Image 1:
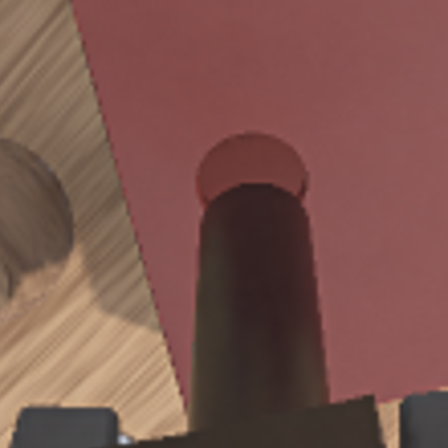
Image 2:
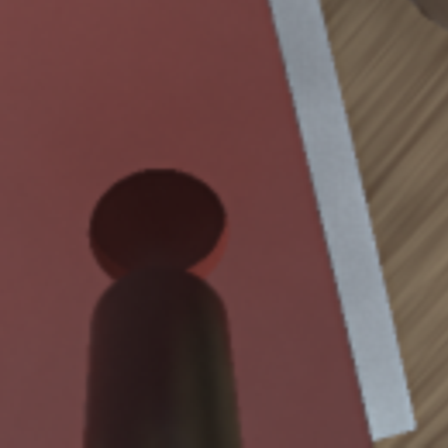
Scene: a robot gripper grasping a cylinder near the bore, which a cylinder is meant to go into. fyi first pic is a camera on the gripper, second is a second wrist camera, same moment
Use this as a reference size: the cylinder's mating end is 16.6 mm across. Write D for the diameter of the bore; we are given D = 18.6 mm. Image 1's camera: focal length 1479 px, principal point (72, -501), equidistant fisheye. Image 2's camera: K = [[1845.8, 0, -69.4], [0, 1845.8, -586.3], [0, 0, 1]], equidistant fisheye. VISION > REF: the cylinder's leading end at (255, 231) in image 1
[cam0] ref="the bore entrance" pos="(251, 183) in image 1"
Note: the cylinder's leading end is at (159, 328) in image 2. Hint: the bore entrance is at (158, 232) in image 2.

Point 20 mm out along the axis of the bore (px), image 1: (252, 231)
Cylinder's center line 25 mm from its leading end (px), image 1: (257, 306)
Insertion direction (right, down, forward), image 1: [0.11, 0.07, 0.99]
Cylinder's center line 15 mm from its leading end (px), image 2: (160, 381)
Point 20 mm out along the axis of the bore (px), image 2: (161, 290)
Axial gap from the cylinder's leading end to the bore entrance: 25.6 mm
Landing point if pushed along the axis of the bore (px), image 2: (156, 249)
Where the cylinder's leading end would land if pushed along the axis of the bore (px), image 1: (253, 169)
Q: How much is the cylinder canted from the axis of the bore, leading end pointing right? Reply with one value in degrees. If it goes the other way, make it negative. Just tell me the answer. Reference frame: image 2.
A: 0
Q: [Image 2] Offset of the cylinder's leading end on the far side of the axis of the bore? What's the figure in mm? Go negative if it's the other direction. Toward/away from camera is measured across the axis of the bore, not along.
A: 2.6
